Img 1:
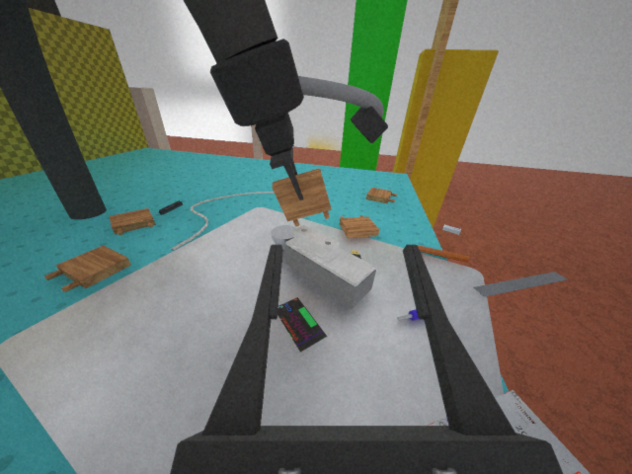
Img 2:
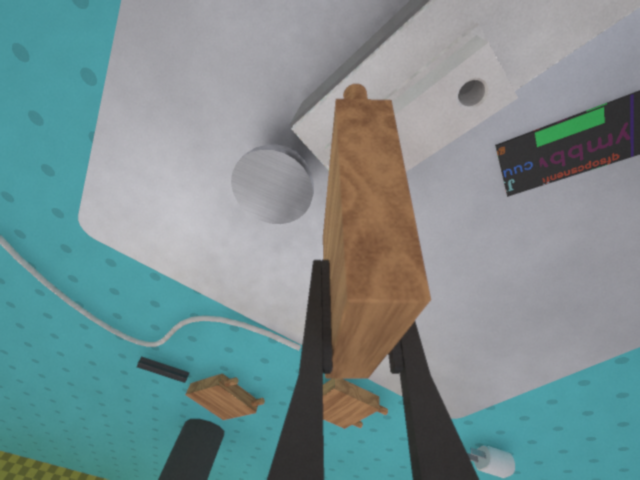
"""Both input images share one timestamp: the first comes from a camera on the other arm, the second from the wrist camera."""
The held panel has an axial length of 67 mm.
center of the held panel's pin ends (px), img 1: [312, 221]
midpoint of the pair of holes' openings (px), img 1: [315, 236]
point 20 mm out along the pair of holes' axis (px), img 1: [316, 222]
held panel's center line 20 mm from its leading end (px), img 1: [307, 209]
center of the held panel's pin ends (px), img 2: [346, 150]
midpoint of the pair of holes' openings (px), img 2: [413, 135]
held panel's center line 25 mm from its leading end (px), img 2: [351, 209]
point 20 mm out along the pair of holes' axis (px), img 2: [418, 160]
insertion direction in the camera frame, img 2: [0.15, -0.62, 0.77]
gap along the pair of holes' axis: 9.1 mm
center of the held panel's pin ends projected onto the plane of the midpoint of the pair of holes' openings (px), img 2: [348, 140]
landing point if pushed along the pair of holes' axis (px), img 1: [312, 227]

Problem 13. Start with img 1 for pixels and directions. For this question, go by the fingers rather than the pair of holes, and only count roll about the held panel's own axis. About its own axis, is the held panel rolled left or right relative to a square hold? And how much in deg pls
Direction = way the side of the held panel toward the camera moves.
2° left

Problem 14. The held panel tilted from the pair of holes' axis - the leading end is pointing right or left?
right

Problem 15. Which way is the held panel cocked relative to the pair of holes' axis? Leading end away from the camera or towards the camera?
away

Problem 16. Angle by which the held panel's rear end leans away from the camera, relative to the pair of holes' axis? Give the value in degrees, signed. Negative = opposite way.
-10

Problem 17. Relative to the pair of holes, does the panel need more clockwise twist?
Yes.

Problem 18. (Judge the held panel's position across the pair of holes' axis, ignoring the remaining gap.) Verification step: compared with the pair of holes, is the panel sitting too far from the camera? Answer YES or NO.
YES

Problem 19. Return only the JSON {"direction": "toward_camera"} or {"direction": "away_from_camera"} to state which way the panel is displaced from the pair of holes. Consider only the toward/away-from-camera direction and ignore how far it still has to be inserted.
{"direction": "away_from_camera"}
